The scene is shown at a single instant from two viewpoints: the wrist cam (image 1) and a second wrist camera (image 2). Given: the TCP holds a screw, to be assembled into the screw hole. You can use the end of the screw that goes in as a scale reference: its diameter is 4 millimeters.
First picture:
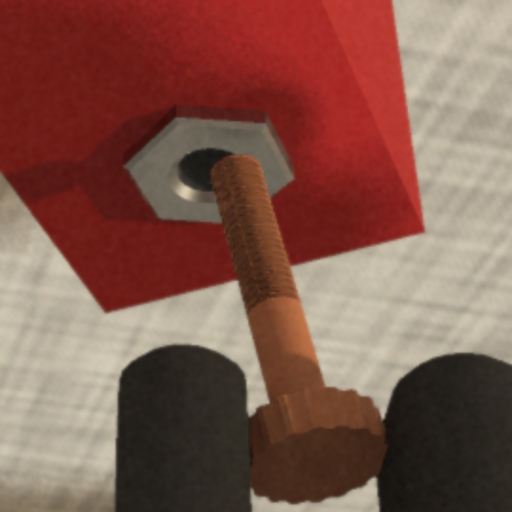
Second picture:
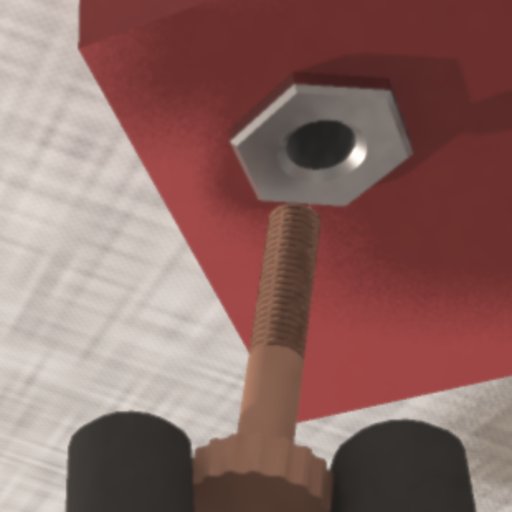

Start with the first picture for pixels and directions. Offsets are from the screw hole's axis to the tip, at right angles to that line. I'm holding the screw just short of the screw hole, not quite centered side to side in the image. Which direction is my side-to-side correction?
Leftward.

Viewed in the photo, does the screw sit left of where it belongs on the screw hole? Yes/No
No

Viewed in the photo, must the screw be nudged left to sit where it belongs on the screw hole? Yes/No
Yes

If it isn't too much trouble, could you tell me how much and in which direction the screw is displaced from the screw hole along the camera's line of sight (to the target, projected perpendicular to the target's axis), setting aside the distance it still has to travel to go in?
4.0 mm toward the camera

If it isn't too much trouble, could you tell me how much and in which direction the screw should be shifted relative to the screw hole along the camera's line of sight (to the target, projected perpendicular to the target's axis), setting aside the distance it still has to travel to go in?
4.0 mm away from the camera

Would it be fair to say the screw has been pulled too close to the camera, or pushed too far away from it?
pulled

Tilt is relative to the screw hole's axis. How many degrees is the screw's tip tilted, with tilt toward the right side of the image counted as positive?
-10°

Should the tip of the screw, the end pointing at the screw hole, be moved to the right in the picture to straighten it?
Yes

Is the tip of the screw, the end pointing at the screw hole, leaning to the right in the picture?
No
